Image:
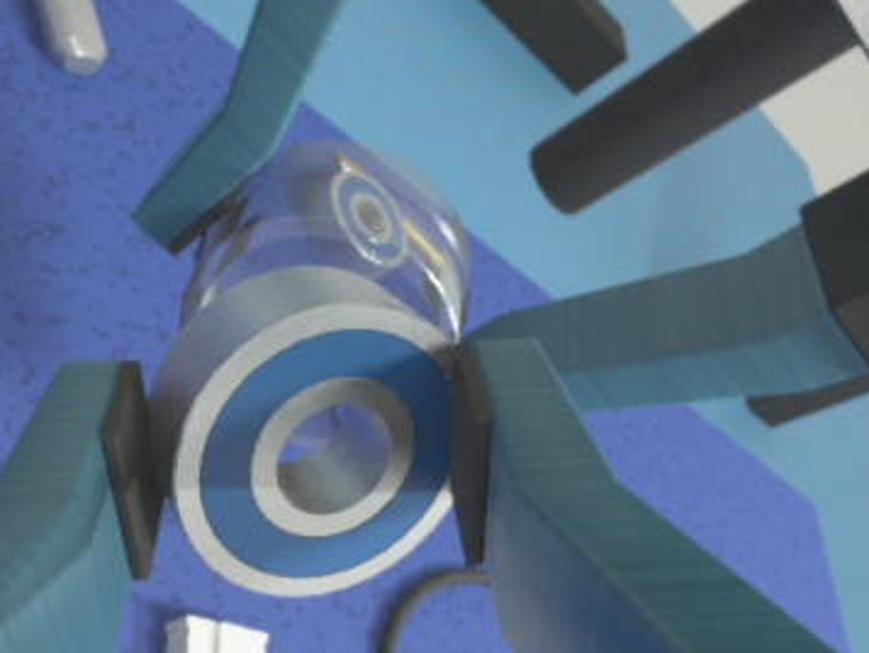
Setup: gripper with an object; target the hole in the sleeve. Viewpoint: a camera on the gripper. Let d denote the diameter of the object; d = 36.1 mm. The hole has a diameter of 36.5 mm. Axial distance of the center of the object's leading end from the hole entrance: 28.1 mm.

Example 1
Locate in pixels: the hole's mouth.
(316, 345)
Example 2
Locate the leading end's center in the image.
(293, 411)
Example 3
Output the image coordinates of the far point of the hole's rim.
(294, 434)
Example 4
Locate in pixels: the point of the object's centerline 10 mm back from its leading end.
(325, 449)
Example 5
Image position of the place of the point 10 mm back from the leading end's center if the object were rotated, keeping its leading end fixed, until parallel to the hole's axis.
(279, 466)
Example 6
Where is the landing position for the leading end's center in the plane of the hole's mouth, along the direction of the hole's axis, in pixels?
(323, 290)
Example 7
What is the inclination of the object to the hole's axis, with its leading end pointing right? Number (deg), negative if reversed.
-27
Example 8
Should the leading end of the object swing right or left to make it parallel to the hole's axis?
right
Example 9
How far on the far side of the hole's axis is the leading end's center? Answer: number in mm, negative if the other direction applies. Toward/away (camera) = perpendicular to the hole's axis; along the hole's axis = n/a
-9.7
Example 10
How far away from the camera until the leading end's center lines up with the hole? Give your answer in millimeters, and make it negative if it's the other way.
9.7
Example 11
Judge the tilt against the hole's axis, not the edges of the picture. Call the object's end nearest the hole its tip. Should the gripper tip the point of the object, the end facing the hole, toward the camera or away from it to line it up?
Toward the camera
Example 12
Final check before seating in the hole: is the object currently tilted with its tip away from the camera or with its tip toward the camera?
It is tilted with its tip 18° away from the camera.
